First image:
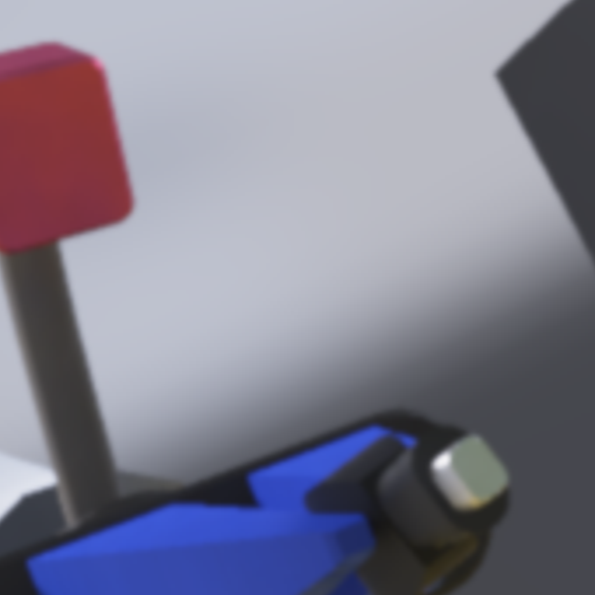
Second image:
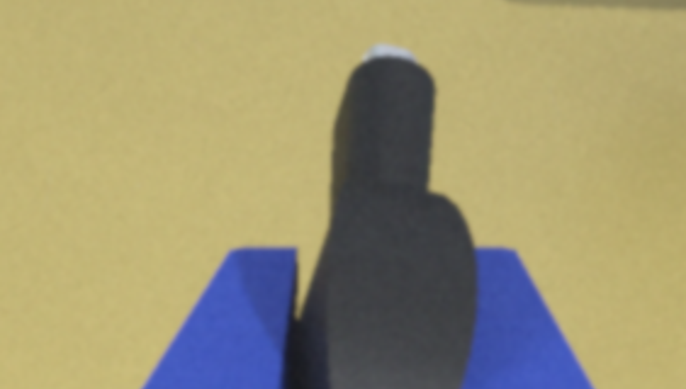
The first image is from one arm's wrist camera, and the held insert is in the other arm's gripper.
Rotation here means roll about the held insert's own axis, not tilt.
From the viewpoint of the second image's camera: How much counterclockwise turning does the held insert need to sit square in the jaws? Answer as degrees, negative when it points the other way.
15
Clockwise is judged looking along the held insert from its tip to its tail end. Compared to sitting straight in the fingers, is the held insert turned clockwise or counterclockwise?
counterclockwise
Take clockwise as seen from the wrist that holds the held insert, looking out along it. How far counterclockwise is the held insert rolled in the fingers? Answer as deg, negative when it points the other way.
-15
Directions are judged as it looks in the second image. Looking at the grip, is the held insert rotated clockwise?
yes
